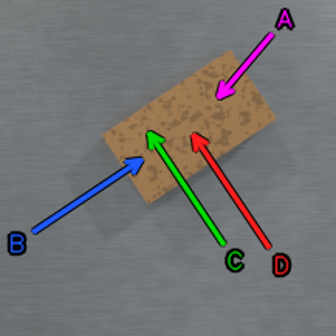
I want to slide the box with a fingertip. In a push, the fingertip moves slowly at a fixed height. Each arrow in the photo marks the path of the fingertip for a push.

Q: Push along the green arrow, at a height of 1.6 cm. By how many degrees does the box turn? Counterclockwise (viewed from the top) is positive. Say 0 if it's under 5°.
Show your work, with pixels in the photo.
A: The push goes from (223, 243) to (149, 133).
In the photo, it goes mostly up.
The center of mass is at (188, 127).
The push's line passes left of the center of mass.
Pushing up, left of the center of mass, turns it clockwise.
Answer: -36
